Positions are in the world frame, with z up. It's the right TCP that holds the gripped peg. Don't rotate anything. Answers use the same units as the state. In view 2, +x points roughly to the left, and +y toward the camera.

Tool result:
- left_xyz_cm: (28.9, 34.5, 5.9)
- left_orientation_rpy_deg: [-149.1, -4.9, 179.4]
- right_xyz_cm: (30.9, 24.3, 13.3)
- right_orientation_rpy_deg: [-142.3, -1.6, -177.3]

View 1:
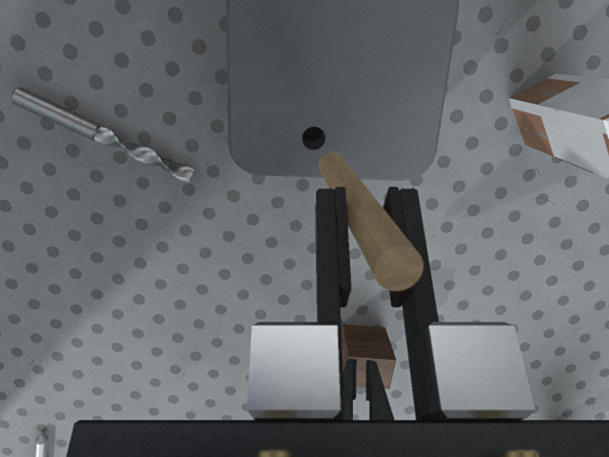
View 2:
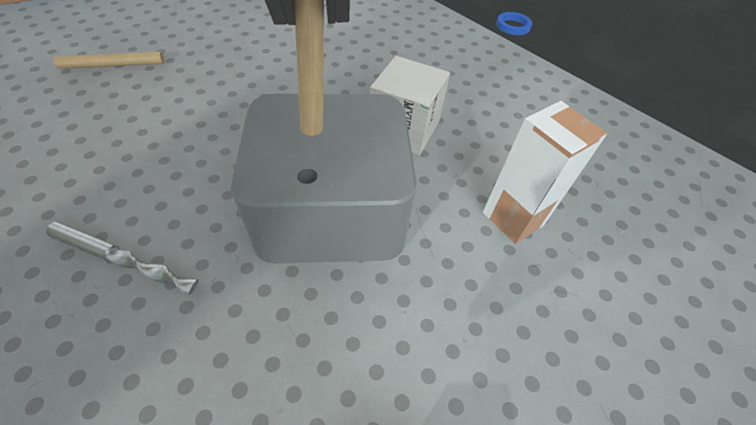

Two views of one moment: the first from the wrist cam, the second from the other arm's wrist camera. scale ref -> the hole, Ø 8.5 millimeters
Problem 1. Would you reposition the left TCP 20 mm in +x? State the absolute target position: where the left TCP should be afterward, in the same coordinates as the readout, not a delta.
(30.9, 34.5, 5.9)

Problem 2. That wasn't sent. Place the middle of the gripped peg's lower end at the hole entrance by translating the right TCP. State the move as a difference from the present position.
(0.4, -0.2, -2.8)
